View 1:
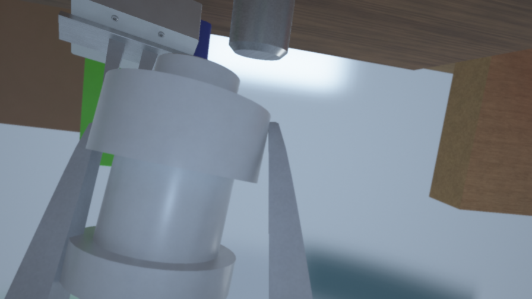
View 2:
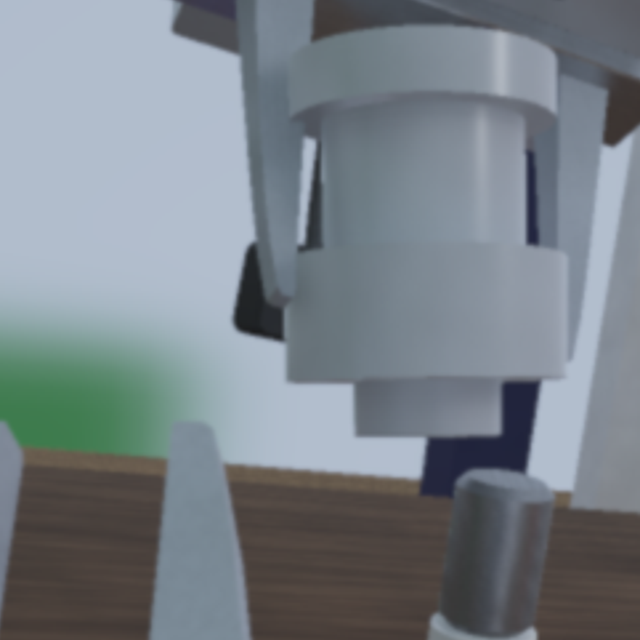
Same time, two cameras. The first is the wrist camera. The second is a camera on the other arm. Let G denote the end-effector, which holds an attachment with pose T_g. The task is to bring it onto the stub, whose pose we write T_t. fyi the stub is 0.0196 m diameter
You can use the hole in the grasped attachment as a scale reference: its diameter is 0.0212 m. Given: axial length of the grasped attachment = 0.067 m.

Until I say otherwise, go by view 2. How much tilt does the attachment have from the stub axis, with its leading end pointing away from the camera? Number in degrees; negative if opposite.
-9
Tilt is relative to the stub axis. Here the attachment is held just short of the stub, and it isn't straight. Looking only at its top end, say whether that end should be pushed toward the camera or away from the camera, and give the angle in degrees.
Toward the camera, 9°
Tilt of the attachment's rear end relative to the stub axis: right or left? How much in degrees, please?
9° left
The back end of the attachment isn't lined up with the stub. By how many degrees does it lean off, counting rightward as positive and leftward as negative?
-9°
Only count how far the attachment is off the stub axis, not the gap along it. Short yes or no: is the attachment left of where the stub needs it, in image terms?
Yes
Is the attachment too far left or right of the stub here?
left
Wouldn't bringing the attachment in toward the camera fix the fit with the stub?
No
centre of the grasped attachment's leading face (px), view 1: (199, 71)
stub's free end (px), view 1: (257, 55)
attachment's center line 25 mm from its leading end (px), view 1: (182, 144)
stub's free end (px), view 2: (507, 479)
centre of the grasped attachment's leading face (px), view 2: (427, 436)
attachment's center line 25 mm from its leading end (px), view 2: (425, 300)
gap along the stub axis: 7.7 mm
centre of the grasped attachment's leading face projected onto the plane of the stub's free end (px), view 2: (421, 475)
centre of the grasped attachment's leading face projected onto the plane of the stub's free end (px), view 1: (202, 48)
